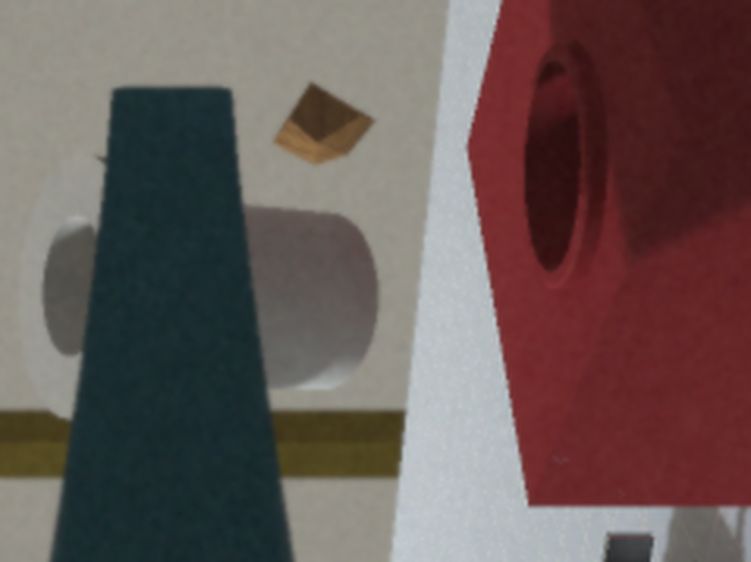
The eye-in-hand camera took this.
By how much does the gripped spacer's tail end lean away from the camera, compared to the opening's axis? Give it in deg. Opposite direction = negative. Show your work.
If it were straight, the gripped spacer would be seen about 84° from end-on
It's seen about 54° from end-on
Its tail end leans 84 - 54 = 30° towards the camera, so its tip points away from the camera
So: -30
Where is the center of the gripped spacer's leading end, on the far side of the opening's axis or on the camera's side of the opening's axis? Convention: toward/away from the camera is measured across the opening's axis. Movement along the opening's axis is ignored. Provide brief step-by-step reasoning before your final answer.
Tip at (323, 300), opening at (550, 166)
Gap along the axis ≈ 22.9 mm
Pushed straight in, it lands at (520, 300)
Its miss has a component of 29.5 px away from the camera
Scale that way ≈ 2.28 px/mm
Offset = 29.5 / 2.28 = 12.9 mm
So: far side
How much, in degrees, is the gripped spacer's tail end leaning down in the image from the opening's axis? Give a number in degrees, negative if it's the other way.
-4
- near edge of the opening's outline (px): (580, 161)
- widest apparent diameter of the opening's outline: 211 px
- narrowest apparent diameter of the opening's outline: 56 px
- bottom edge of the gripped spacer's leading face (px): (318, 389)
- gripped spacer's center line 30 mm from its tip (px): (93, 287)
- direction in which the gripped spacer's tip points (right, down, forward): [0.87, 0.06, 0.49]
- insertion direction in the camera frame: [1.00, 0.00, 0.00]
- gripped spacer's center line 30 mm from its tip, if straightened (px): (66, 300)
